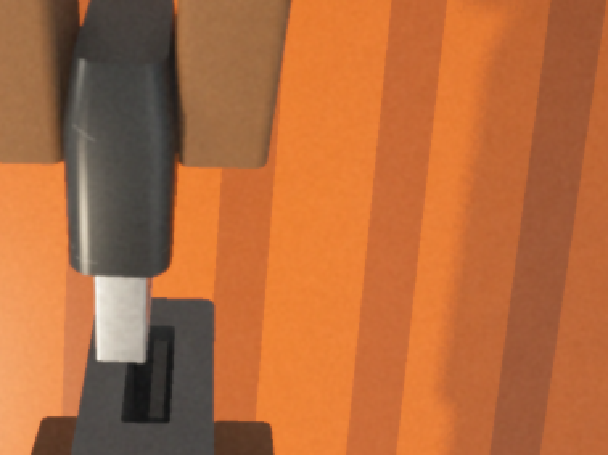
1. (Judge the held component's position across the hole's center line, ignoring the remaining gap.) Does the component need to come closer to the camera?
Yes.

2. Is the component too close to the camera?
No.

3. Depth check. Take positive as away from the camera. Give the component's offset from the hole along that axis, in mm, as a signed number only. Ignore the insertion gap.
+1

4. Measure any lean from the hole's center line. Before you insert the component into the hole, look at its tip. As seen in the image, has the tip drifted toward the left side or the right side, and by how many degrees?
The left side, 2 degrees

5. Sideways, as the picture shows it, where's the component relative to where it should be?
Too far left

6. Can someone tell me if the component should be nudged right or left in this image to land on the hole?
It should be nudged right.

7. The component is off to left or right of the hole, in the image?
Left
